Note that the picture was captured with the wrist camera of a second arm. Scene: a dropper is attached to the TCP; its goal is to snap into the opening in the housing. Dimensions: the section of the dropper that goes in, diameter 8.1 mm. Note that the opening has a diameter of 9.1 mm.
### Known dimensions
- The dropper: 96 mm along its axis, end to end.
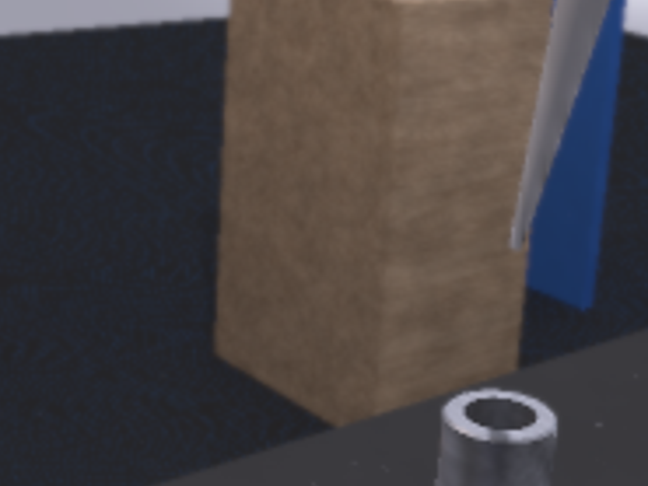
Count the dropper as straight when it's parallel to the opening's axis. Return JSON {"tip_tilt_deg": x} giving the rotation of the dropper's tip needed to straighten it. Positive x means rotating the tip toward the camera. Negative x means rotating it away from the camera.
{"tip_tilt_deg": 15.2}
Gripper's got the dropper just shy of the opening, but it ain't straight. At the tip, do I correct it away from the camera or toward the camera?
Toward
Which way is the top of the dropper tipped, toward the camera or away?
toward
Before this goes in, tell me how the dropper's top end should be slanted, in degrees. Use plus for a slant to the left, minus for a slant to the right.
+8.0°
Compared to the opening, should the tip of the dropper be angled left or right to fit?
Right.
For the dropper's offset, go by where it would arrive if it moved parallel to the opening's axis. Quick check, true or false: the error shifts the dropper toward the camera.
False
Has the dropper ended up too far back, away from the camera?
Yes
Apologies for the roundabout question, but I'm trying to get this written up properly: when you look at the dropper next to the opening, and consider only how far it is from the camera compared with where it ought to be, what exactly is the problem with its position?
It's too far from the camera
